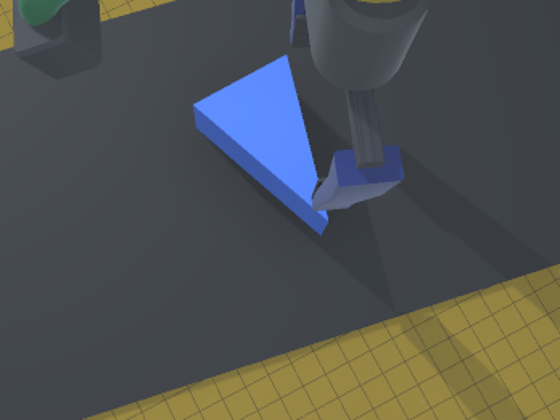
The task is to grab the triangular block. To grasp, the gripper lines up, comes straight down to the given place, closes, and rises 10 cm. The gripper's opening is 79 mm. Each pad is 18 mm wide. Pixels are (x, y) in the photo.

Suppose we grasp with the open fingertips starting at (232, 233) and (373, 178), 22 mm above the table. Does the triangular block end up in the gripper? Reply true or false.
true
